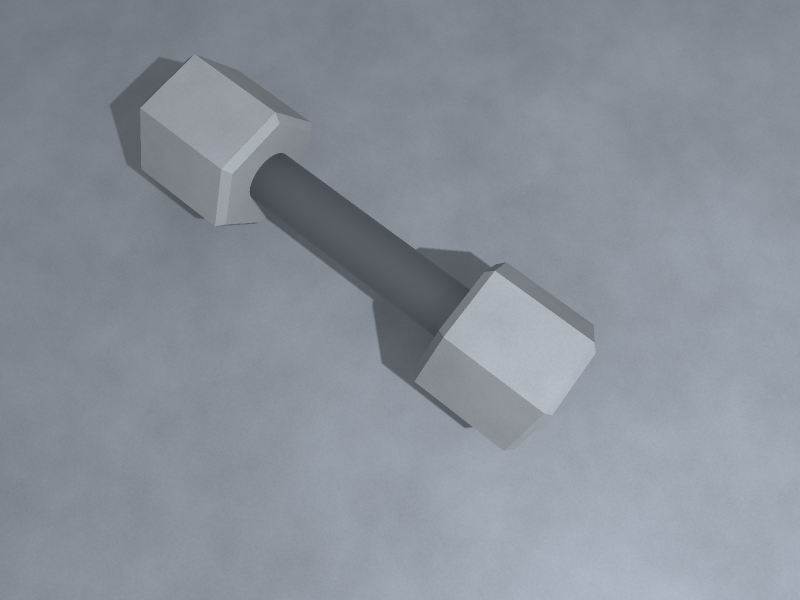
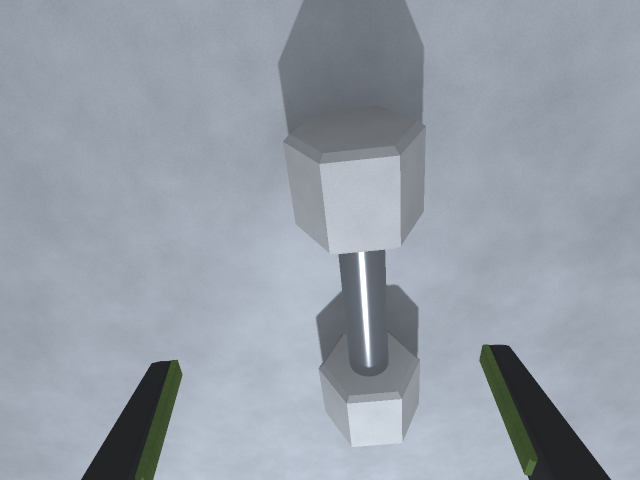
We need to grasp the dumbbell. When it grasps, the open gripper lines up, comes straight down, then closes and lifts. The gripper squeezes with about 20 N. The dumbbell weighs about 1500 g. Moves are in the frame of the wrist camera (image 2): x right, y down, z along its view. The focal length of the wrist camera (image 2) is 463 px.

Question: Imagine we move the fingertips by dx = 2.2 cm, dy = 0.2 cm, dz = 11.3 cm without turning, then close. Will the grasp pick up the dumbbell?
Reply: No.

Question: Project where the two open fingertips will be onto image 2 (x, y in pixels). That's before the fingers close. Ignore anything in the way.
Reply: [283, 312] and [447, 304]

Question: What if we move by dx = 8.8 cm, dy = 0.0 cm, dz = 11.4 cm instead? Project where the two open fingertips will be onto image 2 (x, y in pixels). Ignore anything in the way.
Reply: [405, 309] and [569, 300]

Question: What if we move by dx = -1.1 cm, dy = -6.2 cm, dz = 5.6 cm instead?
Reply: [195, 182] and [408, 171]

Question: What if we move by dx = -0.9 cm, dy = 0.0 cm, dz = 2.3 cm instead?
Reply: [175, 349] and [432, 336]

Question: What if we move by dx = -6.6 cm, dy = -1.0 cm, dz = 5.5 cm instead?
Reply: [62, 306] and [275, 295]

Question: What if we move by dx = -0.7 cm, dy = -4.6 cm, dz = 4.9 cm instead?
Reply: [199, 218] and [420, 206]

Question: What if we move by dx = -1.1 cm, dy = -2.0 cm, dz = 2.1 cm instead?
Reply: [165, 292] and [425, 279]

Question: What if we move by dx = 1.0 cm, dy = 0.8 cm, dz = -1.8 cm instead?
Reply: [199, 415] and [544, 398]

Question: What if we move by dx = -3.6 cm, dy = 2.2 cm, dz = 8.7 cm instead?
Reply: [159, 363] and [343, 354]
